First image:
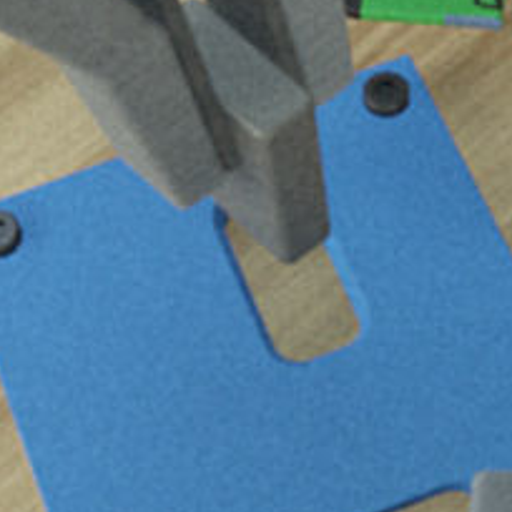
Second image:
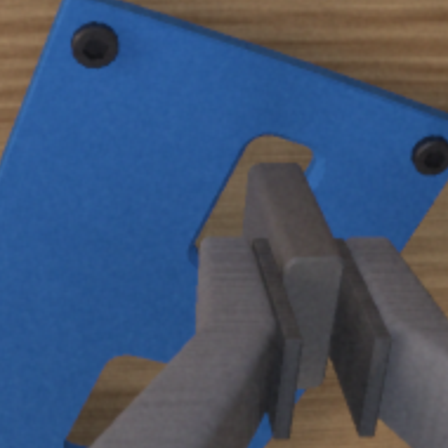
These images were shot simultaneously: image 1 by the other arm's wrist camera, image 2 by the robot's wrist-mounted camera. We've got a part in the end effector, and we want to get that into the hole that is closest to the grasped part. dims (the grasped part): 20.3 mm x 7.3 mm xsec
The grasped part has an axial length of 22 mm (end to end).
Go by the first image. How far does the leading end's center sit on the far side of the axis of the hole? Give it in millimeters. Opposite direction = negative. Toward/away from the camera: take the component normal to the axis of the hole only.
+3.8
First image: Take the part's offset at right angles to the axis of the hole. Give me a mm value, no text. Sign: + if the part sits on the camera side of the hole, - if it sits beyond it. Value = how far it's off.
-3.8
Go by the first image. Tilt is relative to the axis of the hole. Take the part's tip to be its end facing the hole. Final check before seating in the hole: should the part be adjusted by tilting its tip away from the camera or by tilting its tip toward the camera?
It should be adjusted by tilting its tip 5° away from the camera.
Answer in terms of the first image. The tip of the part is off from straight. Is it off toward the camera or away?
toward
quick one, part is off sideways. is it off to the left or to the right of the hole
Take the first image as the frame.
to the left
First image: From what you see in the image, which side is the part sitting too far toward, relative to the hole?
The left
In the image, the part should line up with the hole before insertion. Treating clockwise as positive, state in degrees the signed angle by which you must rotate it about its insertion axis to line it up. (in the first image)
+20°
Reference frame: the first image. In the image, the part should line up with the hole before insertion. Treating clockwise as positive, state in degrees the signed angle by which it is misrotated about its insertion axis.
-20°
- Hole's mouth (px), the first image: (290, 267)
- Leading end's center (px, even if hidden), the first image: (255, 200)
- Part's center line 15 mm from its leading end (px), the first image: (237, 111)
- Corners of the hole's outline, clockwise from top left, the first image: (214, 204), (296, 174), (369, 332), (284, 364)
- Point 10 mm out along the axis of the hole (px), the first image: (283, 222)
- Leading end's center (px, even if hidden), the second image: (268, 226)
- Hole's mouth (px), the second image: (255, 210)
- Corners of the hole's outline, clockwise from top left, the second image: (257, 135), (324, 156), (253, 278), (189, 260)
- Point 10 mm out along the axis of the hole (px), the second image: (266, 254)
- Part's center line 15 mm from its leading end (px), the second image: (293, 292)
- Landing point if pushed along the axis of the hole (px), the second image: (257, 184)
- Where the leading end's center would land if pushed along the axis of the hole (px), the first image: (264, 243)
